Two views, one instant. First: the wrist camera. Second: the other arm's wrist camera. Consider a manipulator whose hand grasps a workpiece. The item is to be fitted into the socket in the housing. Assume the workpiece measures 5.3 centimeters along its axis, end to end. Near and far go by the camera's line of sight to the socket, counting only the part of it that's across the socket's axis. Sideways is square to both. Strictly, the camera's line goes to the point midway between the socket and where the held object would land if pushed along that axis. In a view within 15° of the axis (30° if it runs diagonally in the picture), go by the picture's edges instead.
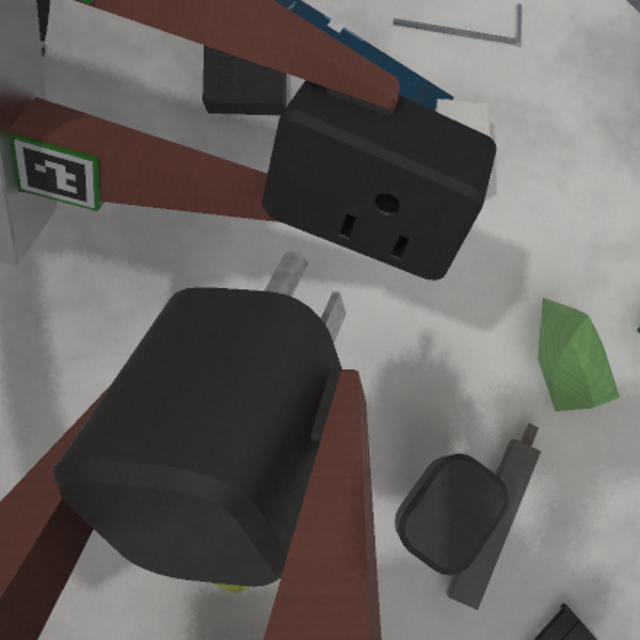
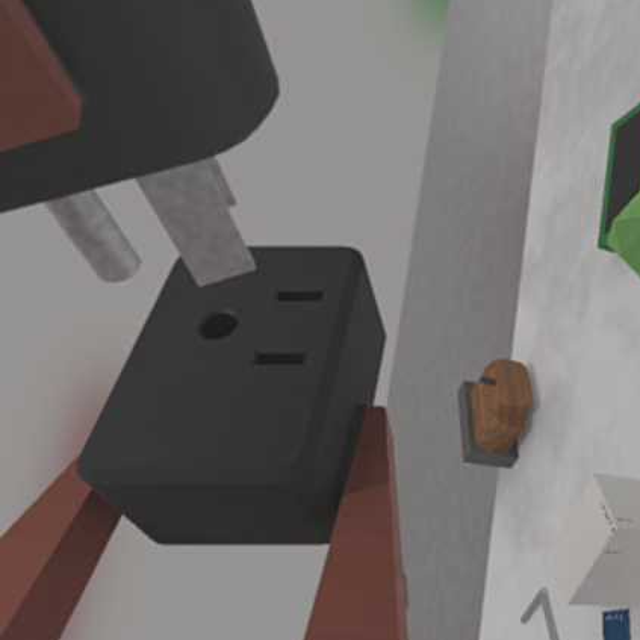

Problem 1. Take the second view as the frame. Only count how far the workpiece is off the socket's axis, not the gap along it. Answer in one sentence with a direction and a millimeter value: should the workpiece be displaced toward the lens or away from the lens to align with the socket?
It should be displaced 8.0 mm away from the lens.
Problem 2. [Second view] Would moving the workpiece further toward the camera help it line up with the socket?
No
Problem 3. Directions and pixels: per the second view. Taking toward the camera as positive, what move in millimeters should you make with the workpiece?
-8.0 mm
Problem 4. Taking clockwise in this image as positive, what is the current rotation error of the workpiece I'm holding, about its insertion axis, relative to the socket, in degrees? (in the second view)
-26°
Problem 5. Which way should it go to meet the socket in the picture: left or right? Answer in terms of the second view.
Right
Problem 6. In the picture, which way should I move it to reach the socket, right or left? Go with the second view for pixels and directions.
right
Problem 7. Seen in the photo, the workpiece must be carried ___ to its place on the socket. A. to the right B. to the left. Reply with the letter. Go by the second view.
A
